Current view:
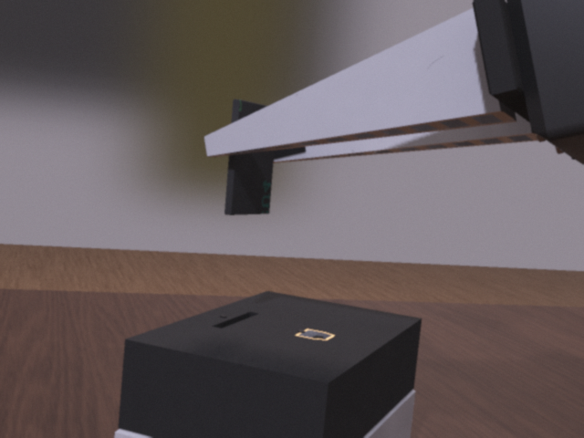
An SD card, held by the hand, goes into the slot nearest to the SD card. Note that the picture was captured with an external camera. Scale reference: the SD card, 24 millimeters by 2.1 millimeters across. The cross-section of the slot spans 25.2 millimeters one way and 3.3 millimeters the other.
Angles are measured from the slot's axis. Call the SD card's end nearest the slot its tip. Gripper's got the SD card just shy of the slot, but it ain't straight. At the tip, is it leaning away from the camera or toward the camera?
Toward
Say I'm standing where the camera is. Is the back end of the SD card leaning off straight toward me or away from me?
Away
